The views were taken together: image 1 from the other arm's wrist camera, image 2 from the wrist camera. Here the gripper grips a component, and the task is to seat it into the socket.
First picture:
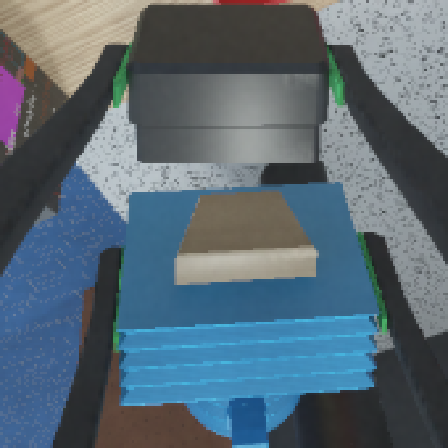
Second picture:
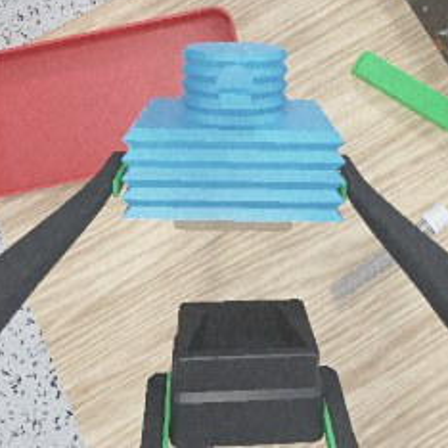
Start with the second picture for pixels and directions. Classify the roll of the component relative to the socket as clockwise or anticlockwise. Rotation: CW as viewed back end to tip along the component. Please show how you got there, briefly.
Across its tip, its midline runs from (180,215) to (284,217)
Matched to the socket, that would run from (180,217) to (283,215)
So it's rolled about 4° clockwise
=> Clockwise
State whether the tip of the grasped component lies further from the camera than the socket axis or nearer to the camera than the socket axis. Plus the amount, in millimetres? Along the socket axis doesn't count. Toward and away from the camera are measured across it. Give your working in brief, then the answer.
The second picture: tip at (232,216), socket at (244,325)
The first picture: tip at (243,220), socket at (228,126)
Let g be the gap along the axis, d the offset away from the second picture's camera, and s the offset to the right in the second picture
s ≈ -4.1 mm
In the second picture it looks 27.0 mm out along the axis: 0.83 g + 0.56 d + 0.01 s = 27.0
In the first picture it looks 20.8 mm out along the axis: 0.8 g - 0.6 d + 0.05 s = 20.8
Solving: g = 29.6 mm, d = 4.4 mm
=> Further, 4.4 mm
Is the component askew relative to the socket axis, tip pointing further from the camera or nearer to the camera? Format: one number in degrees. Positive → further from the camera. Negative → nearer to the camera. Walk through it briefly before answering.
If it were straight, the component would be seen about 65° from end-on
It's seen about 65° from end-on
Its back end leans 65 - 65 = 0°
=> 0
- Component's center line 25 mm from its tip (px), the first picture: (242,303)
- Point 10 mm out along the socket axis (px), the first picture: (228,164)
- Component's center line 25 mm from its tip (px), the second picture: (233,132)
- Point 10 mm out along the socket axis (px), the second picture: (245,291)
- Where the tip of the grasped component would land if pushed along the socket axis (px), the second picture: (231,315)
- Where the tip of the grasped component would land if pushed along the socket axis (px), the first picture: (244,113)
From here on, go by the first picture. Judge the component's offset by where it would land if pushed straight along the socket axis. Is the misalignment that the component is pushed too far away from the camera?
Yes
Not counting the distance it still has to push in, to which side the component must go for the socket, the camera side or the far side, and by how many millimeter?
To the camera side, 4.8 mm.
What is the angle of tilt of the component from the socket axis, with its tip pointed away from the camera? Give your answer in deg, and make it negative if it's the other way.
0
